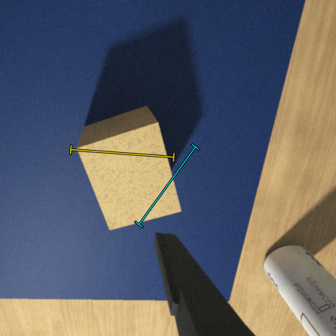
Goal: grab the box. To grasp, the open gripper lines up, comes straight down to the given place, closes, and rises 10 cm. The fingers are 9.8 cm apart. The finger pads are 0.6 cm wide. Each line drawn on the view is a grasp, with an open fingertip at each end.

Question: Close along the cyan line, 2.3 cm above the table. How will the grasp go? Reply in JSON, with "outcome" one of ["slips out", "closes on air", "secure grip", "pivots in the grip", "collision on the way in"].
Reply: {"outcome": "slips out"}
